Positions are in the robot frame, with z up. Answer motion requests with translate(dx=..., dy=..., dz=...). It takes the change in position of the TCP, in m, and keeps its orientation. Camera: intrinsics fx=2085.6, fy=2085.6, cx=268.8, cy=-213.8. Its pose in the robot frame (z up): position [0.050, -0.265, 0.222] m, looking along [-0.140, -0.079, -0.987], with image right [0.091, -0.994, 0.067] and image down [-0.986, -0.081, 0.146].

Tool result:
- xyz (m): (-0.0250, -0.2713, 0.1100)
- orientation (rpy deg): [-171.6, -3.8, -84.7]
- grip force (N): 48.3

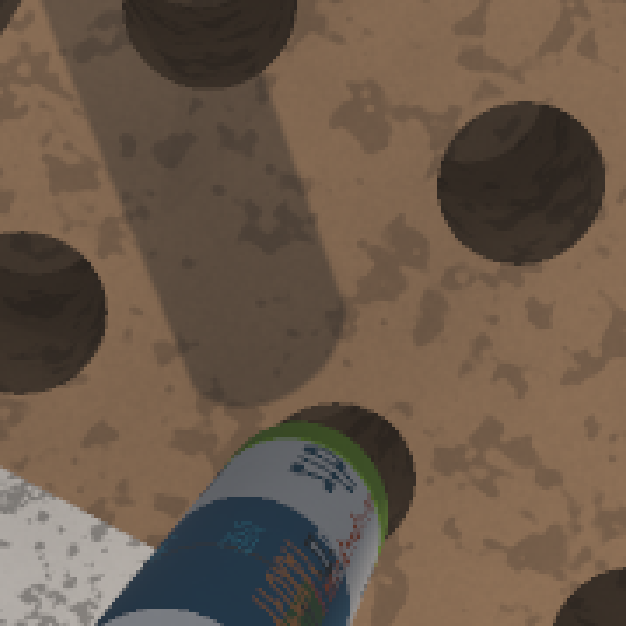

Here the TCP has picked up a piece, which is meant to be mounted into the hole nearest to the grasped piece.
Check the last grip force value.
48.3 N
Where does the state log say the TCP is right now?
(-0.0250, -0.2713, 0.1100)
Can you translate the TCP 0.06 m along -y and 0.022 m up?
translate(dx=0.0000, dy=-0.0600, dz=0.0220)
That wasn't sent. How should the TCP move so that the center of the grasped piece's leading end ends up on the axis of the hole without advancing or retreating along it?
translate(dx=-0.0024, dy=-0.0039, dz=0.0000)
